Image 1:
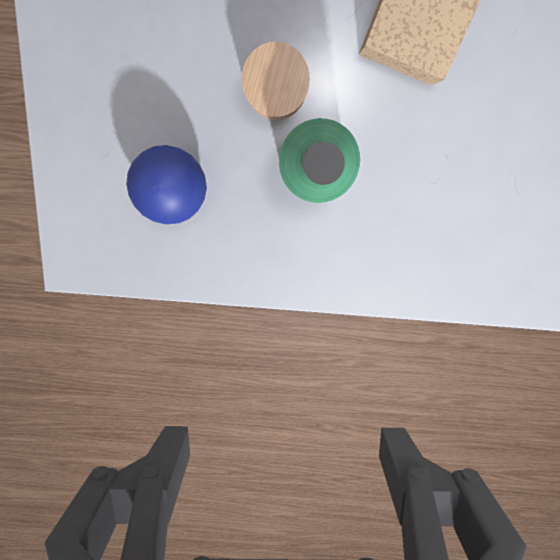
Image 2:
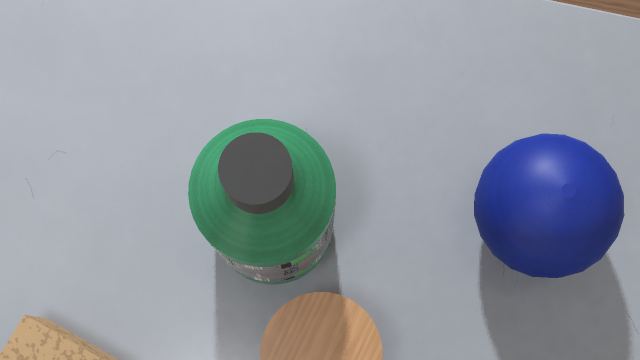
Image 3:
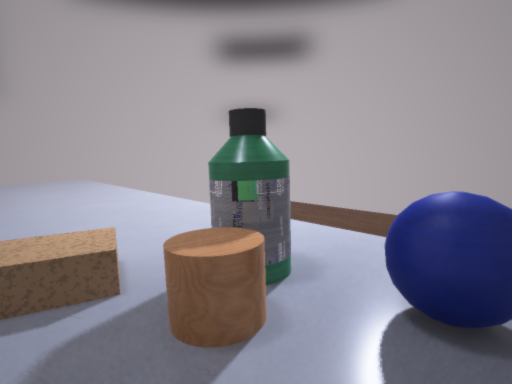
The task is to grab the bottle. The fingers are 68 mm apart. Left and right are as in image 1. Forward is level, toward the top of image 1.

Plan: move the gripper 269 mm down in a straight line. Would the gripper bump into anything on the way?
No.
